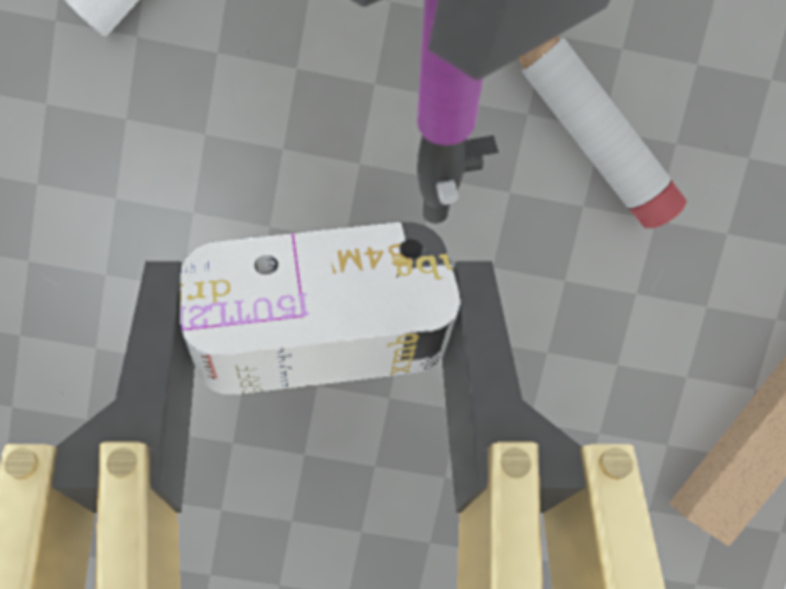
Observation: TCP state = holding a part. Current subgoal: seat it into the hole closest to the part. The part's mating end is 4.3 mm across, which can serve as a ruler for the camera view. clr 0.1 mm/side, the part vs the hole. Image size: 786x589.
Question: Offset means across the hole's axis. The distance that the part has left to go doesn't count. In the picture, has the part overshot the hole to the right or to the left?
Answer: It has overshot to the right.
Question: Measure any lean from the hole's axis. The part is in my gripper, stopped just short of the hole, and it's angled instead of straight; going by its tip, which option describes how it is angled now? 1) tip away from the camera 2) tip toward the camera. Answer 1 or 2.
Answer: 1
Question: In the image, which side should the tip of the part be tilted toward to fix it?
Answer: Left
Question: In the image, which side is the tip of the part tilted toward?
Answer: Right
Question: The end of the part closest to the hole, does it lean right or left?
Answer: It leans right.
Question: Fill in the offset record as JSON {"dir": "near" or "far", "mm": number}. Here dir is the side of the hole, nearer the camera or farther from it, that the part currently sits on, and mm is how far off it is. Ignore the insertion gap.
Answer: {"dir": "near", "mm": 0.7}
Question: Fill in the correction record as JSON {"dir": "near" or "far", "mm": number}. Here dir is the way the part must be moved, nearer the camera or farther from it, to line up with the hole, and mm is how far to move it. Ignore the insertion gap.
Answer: {"dir": "far", "mm": 0.7}
